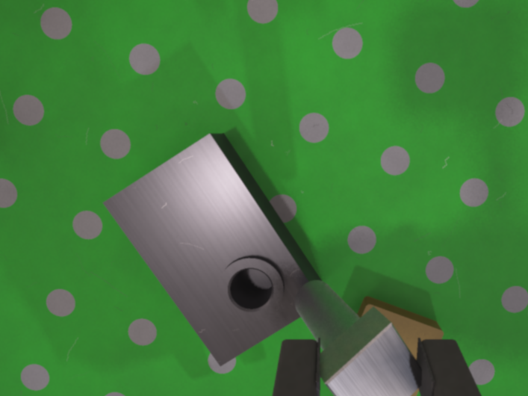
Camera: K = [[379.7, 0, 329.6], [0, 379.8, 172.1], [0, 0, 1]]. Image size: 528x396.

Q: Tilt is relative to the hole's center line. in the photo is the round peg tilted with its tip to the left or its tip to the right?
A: left

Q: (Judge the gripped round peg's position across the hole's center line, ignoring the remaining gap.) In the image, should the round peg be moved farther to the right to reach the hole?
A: No
